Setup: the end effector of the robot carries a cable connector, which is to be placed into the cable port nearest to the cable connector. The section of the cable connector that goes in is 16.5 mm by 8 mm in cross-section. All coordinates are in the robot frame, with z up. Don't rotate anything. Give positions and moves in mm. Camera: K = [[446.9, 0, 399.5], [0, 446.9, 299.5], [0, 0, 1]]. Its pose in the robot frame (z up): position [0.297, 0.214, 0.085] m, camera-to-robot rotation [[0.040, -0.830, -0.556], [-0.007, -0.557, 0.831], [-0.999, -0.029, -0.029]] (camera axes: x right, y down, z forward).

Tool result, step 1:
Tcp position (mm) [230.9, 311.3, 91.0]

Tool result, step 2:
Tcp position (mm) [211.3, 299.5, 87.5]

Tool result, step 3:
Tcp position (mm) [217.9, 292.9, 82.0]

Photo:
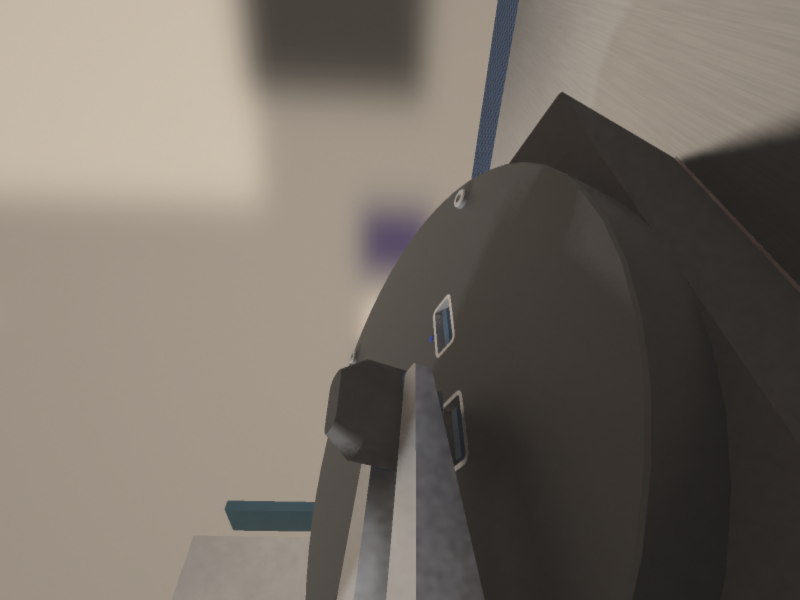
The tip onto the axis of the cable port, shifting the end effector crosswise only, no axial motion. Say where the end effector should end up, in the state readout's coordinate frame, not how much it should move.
[217.9, 293.0, 82.0]
